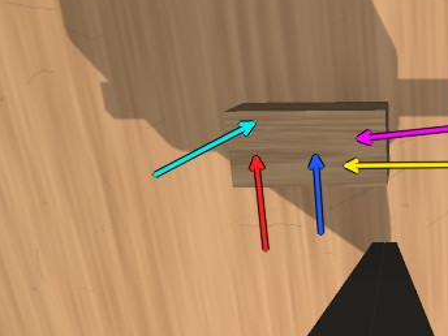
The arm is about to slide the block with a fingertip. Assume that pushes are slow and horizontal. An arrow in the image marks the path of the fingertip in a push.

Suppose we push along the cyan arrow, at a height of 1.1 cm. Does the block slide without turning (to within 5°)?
No.
